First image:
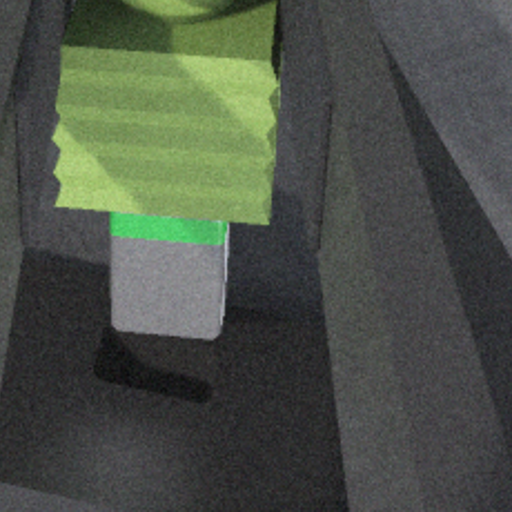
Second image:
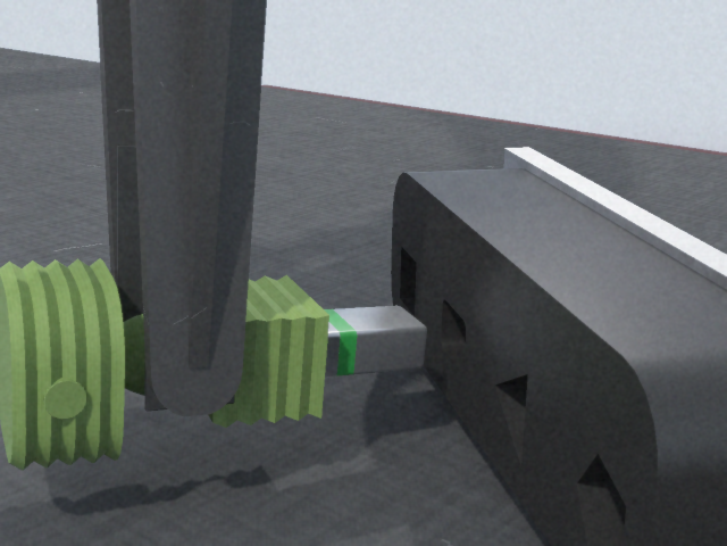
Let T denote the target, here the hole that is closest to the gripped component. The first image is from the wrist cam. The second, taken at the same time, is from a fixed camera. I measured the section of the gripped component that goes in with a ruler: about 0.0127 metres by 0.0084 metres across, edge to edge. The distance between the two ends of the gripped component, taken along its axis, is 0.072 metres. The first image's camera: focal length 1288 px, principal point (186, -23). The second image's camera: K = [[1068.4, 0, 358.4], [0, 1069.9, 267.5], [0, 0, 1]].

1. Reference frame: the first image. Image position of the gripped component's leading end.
(169, 311)

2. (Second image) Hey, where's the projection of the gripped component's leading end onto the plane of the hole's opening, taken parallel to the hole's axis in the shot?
(453, 333)

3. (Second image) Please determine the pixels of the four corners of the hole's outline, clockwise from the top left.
(442, 296), (466, 323), (463, 375), (440, 346)

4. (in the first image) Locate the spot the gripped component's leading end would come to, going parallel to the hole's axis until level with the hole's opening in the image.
(156, 364)

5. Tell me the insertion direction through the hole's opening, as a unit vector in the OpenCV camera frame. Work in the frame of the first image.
[-0.20, 0.89, 0.41]

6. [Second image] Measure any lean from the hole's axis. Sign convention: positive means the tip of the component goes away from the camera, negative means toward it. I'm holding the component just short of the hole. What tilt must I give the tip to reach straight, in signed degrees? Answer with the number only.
-10

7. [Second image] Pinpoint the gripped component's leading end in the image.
(411, 336)

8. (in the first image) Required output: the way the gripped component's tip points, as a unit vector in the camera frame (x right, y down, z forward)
[-0.02, 0.89, 0.46]

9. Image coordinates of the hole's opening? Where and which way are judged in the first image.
(156, 362)

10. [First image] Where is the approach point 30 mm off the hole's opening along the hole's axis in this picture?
(207, 153)

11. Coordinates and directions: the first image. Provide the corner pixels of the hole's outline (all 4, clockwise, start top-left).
(104, 321), (219, 348), (212, 406), (90, 378)

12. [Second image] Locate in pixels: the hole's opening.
(453, 335)

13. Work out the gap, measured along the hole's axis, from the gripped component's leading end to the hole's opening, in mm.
8.1 mm

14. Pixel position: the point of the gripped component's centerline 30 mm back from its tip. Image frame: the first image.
(173, 93)

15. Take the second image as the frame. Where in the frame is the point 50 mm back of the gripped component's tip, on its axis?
(141, 355)

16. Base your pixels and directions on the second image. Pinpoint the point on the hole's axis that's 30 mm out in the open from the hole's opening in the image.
(294, 346)

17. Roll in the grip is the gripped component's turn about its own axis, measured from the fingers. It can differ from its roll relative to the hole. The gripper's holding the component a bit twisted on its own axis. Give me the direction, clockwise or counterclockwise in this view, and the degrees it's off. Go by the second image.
Clockwise, 6°

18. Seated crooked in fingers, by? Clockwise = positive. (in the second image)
+6°

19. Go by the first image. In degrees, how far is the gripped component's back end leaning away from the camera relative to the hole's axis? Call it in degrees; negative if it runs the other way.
-4

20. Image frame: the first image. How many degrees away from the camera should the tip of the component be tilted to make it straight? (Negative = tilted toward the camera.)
-4°
